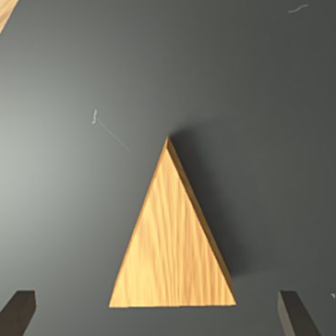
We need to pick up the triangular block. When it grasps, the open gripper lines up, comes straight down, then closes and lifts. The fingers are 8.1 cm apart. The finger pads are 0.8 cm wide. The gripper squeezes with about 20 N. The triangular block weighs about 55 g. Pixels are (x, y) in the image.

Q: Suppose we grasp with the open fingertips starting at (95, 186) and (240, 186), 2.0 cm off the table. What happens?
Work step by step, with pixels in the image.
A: Way in: clear.
The fingers overlap it by 0.5 cm from their tips.
Width at the pads: 2.1 cm
Once gripped, the pads press on it about 20° from head-on.
Weight: about 55 g
Center of mass: (171, 245), 4.1 cm horizontally from the middle of where it's gripped
The pads can hold that.
Answer: It's held firmly, and lifts cleanly.
